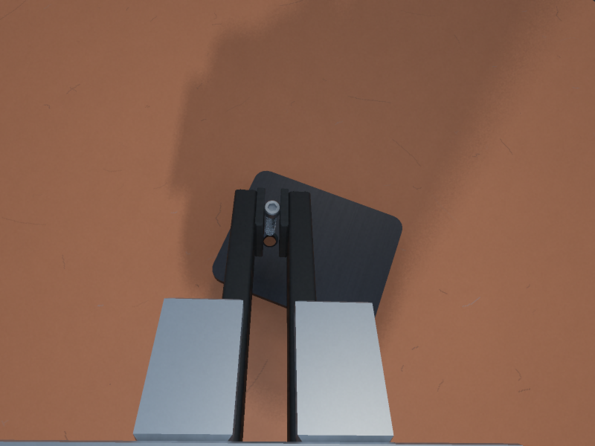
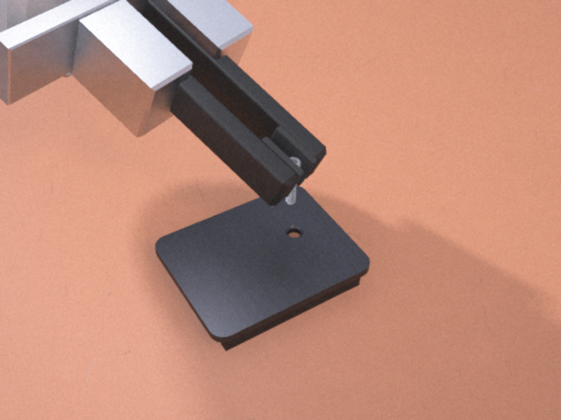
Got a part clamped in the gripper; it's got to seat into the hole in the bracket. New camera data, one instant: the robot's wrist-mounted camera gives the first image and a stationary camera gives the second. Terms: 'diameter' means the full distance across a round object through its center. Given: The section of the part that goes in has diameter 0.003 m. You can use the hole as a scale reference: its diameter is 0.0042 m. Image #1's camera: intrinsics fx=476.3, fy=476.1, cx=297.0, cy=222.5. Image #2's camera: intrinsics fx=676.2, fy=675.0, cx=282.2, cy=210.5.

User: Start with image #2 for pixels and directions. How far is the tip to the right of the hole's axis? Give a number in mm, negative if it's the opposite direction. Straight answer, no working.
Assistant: -2
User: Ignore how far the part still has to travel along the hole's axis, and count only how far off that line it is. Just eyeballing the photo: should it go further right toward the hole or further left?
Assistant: It should go further right.
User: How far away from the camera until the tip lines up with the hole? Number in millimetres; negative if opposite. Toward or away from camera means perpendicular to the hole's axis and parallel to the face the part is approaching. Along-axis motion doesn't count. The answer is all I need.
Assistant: -1
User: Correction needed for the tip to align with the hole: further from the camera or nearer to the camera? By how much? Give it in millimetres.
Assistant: 1 mm nearer
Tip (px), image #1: [269, 231]
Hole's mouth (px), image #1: [269, 239]
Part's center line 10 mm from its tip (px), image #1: [271, 217]
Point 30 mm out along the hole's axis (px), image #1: [270, 199]
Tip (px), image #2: [290, 201]
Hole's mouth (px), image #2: [294, 231]
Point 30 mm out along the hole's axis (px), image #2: [299, 158]
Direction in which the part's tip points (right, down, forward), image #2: [-0.04, 0.68, 0.73]
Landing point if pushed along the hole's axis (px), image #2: [289, 228]
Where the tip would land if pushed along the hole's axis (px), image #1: [269, 245]
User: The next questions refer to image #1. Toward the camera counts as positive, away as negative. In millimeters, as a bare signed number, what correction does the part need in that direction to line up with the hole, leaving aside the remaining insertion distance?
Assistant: -2
